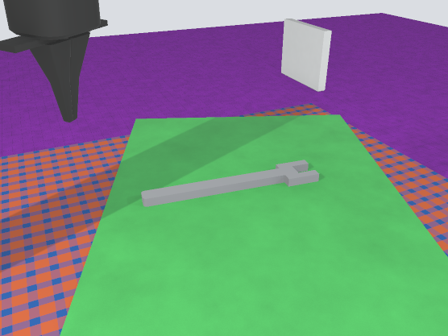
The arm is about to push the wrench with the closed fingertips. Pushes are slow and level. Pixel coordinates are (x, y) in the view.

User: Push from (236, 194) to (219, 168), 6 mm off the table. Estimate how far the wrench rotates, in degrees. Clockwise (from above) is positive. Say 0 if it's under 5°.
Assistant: 31
